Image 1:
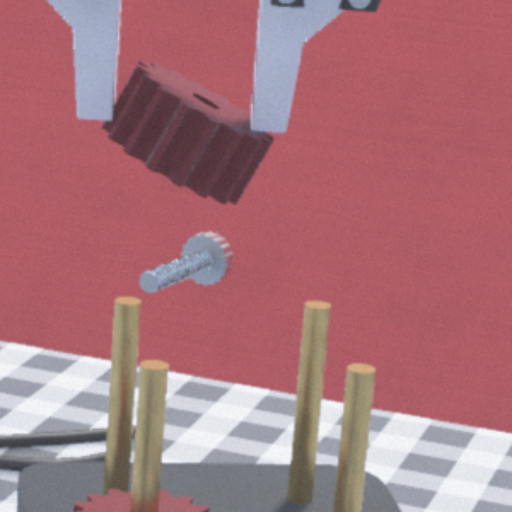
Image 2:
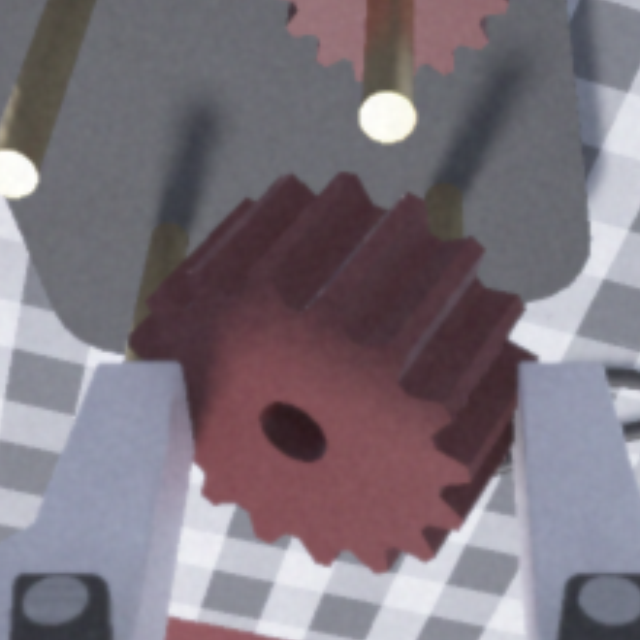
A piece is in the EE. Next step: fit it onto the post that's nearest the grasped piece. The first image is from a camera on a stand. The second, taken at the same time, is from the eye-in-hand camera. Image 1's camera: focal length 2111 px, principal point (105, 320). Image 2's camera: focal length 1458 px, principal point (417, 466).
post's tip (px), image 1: (154, 364)
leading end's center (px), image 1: (170, 163)
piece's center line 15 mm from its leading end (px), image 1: (205, 103)
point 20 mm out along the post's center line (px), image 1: (160, 279)
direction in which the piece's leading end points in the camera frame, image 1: [-0.48, 0.83, 0.28]
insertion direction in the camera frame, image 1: [-0.06, 0.95, 0.31]
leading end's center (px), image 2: (373, 328)
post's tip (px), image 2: (387, 117)
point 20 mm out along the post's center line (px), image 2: (384, 213)
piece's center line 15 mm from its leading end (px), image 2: (295, 429)
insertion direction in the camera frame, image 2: [0.00, -0.70, 0.72]
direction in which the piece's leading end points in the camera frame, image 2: [0.43, -0.64, 0.64]
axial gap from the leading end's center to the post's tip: 48.0 mm
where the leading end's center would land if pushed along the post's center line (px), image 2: (382, 69)
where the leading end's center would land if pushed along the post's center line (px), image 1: (155, 374)

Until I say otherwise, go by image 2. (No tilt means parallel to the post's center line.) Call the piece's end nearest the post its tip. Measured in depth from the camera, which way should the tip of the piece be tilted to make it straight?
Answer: Away from the camera

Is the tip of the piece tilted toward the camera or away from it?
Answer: toward

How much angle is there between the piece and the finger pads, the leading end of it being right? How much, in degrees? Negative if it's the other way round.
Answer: 26

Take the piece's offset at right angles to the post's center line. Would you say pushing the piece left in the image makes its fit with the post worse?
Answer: Yes

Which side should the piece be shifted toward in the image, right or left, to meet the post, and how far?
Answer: Right, 0.8 mm

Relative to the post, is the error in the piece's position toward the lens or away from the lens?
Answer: Toward the lens

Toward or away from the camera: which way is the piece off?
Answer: Toward the camera

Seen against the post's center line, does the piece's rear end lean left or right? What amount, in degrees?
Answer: left, 26°

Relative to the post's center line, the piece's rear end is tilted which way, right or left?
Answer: left
